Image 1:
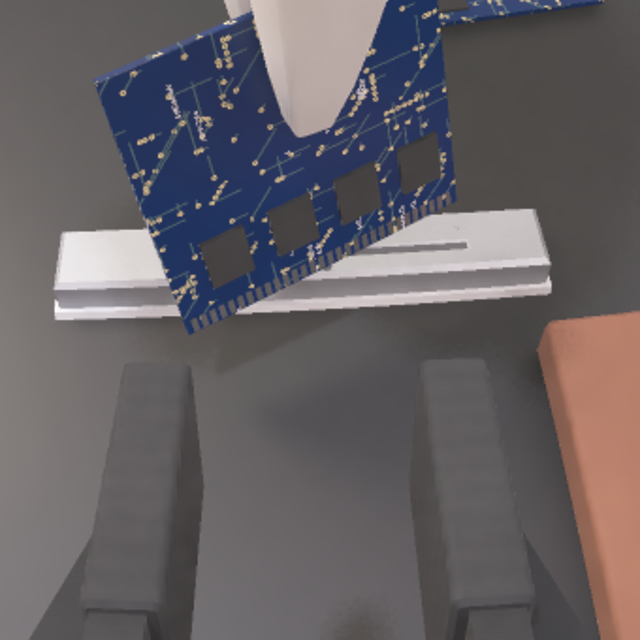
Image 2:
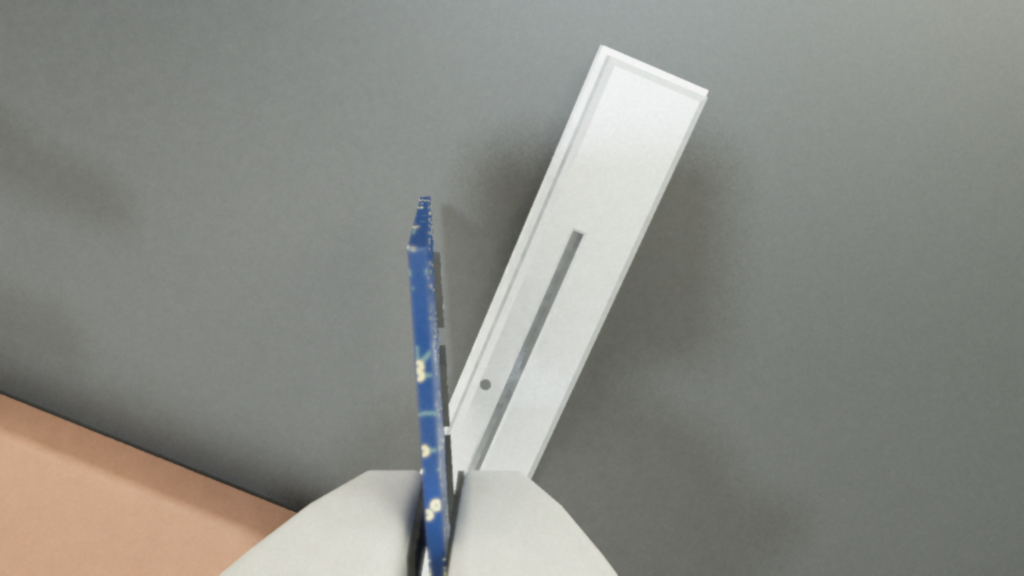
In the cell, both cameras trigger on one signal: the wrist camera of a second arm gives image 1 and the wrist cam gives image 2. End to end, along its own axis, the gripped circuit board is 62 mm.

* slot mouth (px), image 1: (325, 252)
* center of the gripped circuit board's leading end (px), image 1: (326, 265)
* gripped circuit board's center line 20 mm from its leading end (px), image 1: (310, 193)
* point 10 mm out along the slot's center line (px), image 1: (325, 220)
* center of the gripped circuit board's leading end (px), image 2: (437, 387)
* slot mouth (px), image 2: (508, 392)
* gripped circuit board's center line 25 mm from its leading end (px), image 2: (437, 441)
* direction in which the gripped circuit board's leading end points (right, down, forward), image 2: [-0.09, -0.16, 0.98]
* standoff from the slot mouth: 10.4 mm
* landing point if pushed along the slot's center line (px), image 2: (442, 363)
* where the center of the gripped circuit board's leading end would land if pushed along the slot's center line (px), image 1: (326, 297)

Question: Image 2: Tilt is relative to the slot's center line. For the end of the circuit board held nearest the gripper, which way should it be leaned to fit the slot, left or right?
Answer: left

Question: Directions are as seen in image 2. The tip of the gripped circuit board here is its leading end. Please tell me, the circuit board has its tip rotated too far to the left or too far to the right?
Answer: Too far to the left.

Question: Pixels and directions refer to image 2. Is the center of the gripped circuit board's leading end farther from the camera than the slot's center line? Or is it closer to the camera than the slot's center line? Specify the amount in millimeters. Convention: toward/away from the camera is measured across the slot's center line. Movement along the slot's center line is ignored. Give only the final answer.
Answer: 4.1 mm closer

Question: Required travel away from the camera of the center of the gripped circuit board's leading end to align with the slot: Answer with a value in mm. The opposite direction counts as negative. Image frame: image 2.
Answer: 4.1

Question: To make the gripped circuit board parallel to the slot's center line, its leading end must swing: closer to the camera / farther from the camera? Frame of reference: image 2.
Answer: closer

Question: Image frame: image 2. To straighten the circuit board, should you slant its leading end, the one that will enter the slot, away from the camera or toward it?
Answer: toward

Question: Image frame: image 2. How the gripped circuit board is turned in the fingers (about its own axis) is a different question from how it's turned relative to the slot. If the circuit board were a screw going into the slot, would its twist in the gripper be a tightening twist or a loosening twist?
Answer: It would be a loosening twist of 3 degrees.

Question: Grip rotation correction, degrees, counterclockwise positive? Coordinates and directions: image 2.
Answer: -3°

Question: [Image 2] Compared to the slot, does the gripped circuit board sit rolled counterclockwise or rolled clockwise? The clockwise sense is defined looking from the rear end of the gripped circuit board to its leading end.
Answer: counterclockwise

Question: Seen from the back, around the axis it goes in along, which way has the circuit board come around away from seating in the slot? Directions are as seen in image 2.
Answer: Counterclockwise

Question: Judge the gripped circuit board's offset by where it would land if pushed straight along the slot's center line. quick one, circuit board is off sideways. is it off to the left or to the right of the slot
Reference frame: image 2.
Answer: to the left

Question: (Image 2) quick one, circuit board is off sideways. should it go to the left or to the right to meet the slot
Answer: to the right

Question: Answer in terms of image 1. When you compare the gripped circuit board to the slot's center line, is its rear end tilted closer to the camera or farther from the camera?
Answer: farther
